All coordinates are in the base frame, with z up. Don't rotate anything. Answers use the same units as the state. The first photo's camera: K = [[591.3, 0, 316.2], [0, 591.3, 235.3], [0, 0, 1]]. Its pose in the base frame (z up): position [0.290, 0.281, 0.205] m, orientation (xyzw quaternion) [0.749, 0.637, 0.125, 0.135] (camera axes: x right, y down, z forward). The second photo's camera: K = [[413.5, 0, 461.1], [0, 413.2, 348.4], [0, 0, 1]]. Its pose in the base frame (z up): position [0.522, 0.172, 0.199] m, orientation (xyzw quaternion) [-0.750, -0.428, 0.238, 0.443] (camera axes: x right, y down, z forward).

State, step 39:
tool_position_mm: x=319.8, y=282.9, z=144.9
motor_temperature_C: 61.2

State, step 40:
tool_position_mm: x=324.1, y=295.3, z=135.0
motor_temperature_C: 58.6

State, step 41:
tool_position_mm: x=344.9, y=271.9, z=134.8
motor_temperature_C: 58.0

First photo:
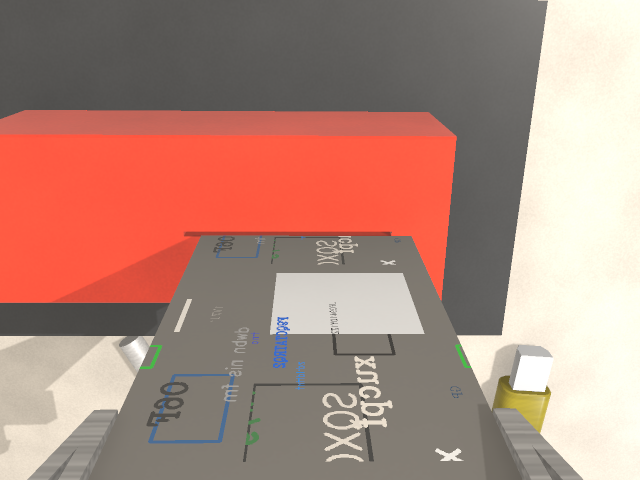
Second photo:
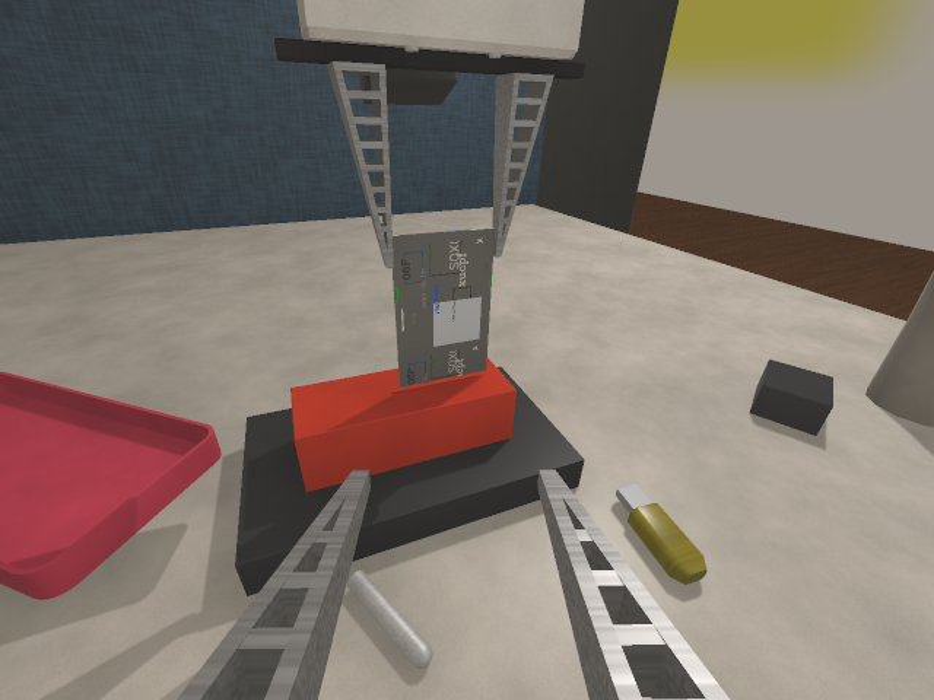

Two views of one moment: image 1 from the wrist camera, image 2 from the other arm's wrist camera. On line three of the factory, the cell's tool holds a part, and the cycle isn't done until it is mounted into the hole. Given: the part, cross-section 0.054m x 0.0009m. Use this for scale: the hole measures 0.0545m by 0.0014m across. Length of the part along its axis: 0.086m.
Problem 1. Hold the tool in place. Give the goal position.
x=344.9, y=271.9, z=134.8
